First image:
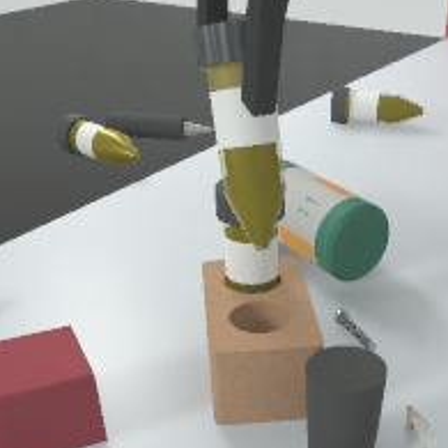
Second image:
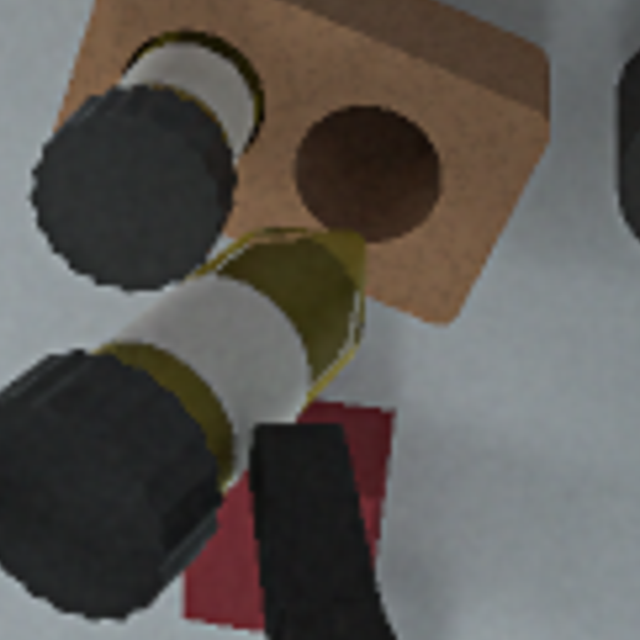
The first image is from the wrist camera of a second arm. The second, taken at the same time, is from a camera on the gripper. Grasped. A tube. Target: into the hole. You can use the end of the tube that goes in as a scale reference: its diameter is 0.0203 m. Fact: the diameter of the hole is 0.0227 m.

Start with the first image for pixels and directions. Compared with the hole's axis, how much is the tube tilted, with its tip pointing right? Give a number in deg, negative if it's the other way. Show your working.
Tip at (262, 248)
50 mm back along its center line: (242, 86)
If it were straight, that would be at (259, 90)
The difference has a component of 17.6 px left
At about 3.29 px/mm, that's 17.6 / 3.29 = 5.3 mm
Its rear end leans asin(5.3 / 50) = 6° that way, so its tip points right
Answer: 6
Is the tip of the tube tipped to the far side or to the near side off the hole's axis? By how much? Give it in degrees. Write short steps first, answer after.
If it were straight, the tube would be seen about 65° from end-on
It's seen about 82° from end-on
Its rear end leans 82 - 65 = 17° to the far side, so its tip points to the near side
Answer: Near side, 17 deg
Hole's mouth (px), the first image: (259, 316)
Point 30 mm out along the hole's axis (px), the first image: (257, 238)
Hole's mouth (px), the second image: (367, 175)
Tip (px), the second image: (350, 247)
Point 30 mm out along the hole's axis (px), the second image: (341, 268)
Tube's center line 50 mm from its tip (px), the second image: (148, 431)
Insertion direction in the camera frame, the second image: [0.27, -0.49, 0.83]
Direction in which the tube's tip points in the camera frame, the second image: [0.55, -0.42, 0.73]
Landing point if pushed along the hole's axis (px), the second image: (373, 168)
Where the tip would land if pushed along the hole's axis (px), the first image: (263, 316)
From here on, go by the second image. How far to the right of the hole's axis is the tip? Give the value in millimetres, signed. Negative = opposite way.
0.5
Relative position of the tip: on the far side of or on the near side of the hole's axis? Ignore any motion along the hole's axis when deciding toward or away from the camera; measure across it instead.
Near side
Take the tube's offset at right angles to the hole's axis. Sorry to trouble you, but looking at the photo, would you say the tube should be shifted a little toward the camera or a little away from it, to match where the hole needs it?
away
